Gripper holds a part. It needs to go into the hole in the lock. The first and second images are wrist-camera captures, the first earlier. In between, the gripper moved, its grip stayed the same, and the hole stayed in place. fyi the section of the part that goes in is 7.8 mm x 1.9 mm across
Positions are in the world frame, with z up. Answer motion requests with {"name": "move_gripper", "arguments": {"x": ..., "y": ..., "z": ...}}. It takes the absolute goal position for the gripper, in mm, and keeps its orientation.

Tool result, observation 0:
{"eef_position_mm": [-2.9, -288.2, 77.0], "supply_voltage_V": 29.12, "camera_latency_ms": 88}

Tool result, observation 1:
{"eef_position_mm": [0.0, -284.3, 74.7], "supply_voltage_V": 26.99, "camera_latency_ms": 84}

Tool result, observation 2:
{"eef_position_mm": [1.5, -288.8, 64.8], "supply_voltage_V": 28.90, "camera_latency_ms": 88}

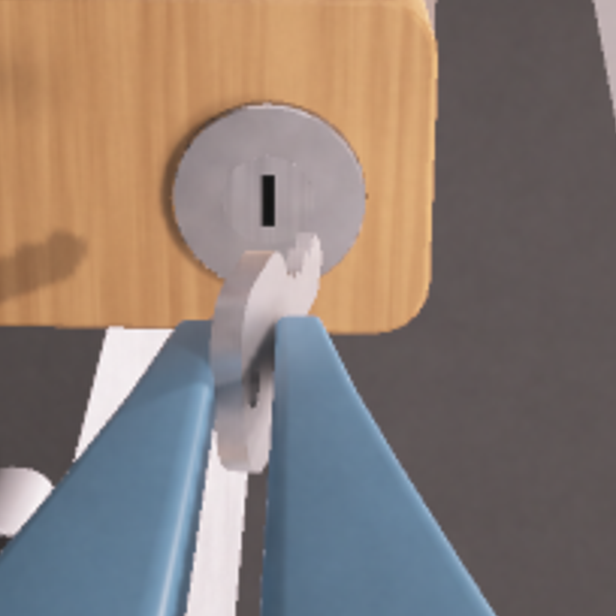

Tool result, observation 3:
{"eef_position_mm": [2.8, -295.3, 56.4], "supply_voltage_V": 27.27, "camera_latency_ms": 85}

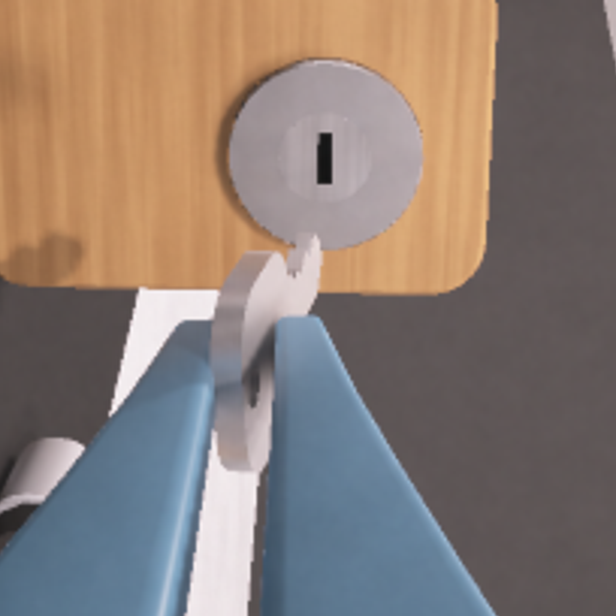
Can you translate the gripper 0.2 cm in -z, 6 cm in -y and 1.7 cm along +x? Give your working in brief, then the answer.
Now at [2.8, -295.3, 56.4]
Move by [17.0, -60.0, -2.0]
x: 2.8 + 17.0 = 19.8
y: -295.3 - 60.0 = -355.3
z: 56.4 - 2.0 = 54.4
Final answer: {"name": "move_gripper", "arguments": {"x": 19.8, "y": -355.3, "z": 54.4}}

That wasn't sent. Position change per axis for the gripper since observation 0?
[5.7, -7.1, -20.6]

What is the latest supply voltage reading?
27.27 V
